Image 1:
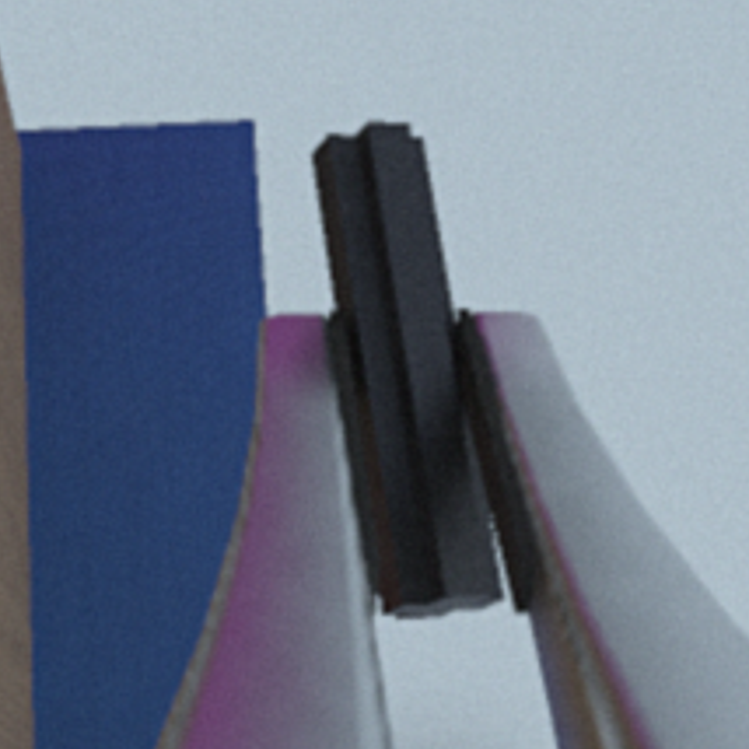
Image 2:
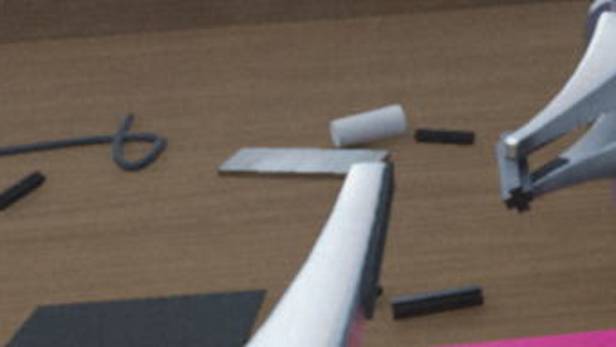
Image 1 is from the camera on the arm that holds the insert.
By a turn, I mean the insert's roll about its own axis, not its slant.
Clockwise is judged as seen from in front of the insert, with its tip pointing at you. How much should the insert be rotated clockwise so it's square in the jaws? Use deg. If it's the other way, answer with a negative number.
18.5
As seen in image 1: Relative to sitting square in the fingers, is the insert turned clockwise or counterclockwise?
clockwise
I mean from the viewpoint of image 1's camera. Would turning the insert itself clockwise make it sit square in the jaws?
no
